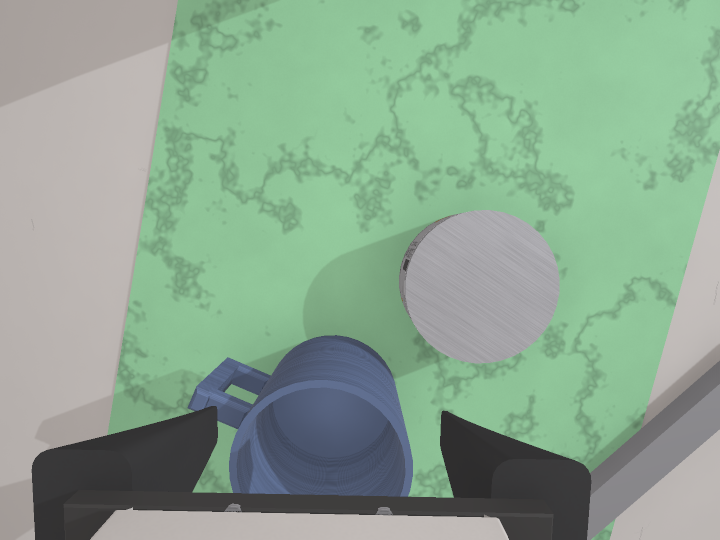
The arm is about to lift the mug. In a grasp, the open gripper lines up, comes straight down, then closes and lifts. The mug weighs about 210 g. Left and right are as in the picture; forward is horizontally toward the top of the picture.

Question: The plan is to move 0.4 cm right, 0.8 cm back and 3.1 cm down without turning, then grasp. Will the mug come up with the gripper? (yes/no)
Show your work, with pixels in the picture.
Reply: Open fingertips: [249, 409] and [434, 412]
Their height above the table: 7.3 cm
Way in: a finger hits the mug at [241, 424].
Answer: no

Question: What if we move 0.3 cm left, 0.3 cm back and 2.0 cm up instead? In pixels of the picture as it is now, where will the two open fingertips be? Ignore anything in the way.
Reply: [189, 461] and [445, 466]

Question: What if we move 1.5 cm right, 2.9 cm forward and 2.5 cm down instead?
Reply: [270, 335] and [465, 339]
